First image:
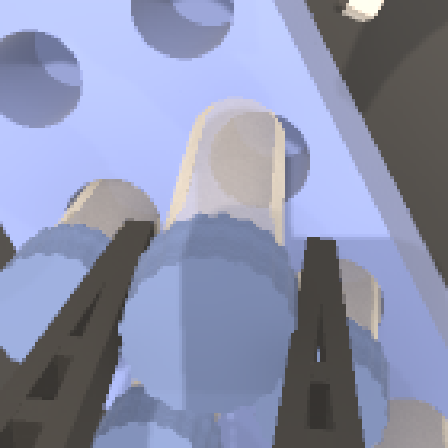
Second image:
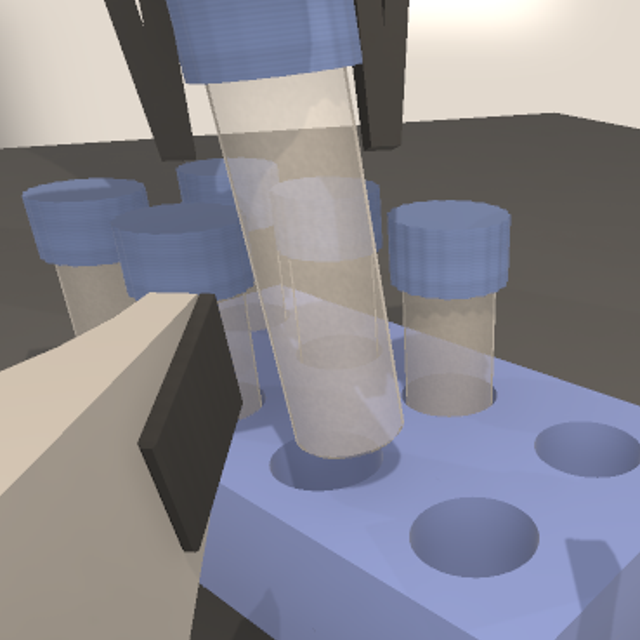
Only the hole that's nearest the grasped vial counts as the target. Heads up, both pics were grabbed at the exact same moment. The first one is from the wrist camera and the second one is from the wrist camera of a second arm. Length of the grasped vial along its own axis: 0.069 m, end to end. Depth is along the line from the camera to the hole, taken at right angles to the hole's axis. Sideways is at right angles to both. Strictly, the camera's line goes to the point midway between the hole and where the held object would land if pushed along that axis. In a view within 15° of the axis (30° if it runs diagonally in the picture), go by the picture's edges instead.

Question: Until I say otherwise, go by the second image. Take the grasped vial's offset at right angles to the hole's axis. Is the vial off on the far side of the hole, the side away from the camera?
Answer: No

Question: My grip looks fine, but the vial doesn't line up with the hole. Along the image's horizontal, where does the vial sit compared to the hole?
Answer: To the right of it.

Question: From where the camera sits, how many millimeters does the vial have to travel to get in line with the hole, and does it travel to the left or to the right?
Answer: 5 mm, to the left

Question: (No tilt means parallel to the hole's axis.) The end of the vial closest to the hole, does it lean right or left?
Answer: It leans right.
